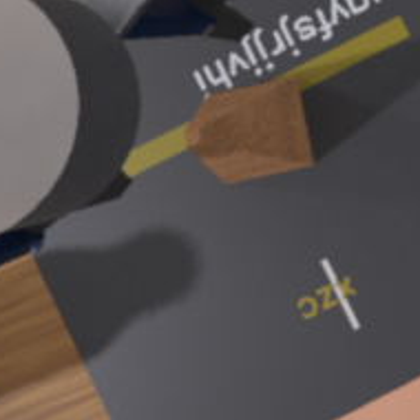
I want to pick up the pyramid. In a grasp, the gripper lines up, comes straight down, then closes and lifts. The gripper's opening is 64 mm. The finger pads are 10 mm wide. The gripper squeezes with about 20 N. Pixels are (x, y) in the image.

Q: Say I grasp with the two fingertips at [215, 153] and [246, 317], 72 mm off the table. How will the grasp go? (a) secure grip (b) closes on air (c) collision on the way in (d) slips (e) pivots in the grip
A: c
